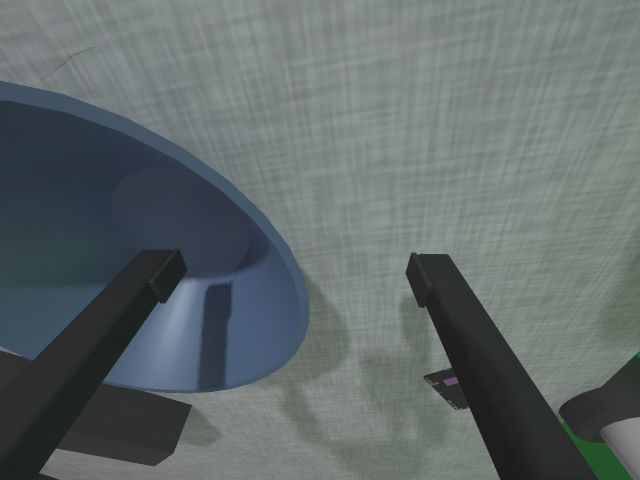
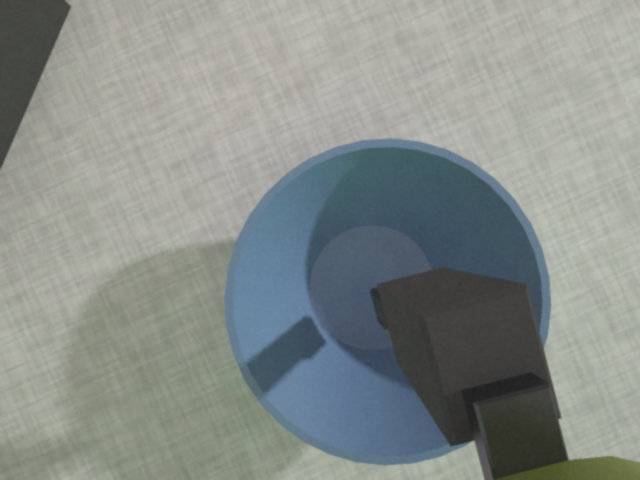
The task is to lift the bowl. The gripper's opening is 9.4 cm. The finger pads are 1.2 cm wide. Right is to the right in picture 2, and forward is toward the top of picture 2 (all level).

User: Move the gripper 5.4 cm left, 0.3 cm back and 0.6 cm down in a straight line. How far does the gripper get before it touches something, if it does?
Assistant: About 4.1 cm
